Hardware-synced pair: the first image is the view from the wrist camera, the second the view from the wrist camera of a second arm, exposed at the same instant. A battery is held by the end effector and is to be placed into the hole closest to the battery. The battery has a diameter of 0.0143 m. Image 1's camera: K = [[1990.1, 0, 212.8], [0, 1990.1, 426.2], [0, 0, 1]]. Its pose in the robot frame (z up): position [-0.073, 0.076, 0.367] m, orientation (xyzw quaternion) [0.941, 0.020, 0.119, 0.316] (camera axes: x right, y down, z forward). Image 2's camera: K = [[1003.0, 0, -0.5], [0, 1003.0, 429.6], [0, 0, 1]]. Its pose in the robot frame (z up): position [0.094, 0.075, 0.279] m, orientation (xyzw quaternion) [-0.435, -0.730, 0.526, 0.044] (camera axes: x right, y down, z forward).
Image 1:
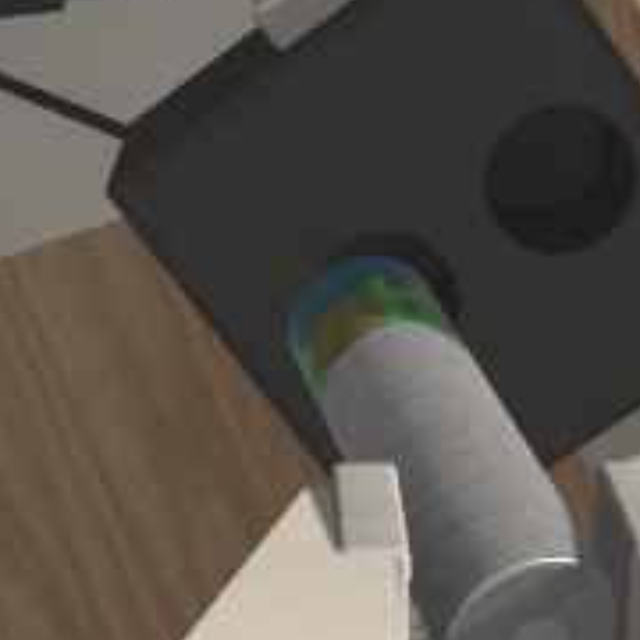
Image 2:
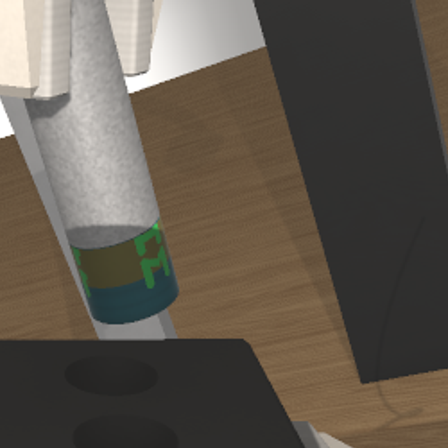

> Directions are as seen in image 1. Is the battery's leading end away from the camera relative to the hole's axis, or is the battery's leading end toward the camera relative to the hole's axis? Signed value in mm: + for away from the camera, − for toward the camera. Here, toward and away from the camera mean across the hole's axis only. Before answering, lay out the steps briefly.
Image 1: tip at (359, 320), hole at (385, 304)
Image 2: tip at (135, 302), hole at (111, 374)
Let g be the gap along the axis, d the offset away from image 1's camera, and s the offset to the right in image 1
s ≈ -2.7 mm
In image 1 it looks 1.0 mm out along the axis: 0.28 g + 0.96 d + 0.02 s = 1.0
In image 2 it looks 11.5 mm out along the axis: 0.9 g + 0.15 d - 0.4 s = 11.5
Solving: g = 12.0 mm, d = -2.4 mm
So: -2.4
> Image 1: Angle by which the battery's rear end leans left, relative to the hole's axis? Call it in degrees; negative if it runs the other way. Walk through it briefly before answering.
Tip at (359, 320)
30 mm back along its center line: (455, 492)
If it were straight, that would be at (374, 424)
The difference has a component of 68.5 px right
At about 12.15 px/mm, that's 68.5 / 12.15 = 5.6 mm
Its rear end leans asin(5.6 / 30) = 11° that way, so its tip points left
So: -11
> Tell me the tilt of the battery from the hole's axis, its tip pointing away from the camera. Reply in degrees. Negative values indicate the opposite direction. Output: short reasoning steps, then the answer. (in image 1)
Tip at (359, 320)
30 mm back along its center line: (455, 492)
If it were straight, that would be at (374, 424)
The difference has a component of 86.6 px away from the camera
At about 11.31 px/mm, that's 86.6 / 11.31 = 7.7 mm
Its rear end leans asin(7.7 / 30) = 15° that way, so its tip points toward the camera
So: -15
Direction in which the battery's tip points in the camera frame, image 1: [-0.20, -0.52, 0.83]
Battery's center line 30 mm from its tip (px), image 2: (82, 119)
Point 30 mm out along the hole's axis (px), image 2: (120, 191)
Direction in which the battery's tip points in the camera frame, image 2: [0.32, 0.81, 0.50]
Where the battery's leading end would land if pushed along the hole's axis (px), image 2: (130, 371)
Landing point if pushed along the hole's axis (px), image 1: (355, 286)
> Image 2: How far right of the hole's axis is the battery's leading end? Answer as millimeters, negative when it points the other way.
3.1
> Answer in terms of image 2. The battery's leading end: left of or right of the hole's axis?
Right
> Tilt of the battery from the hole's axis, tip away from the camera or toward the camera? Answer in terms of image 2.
Away
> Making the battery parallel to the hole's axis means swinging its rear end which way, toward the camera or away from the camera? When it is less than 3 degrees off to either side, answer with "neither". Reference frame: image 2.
Away
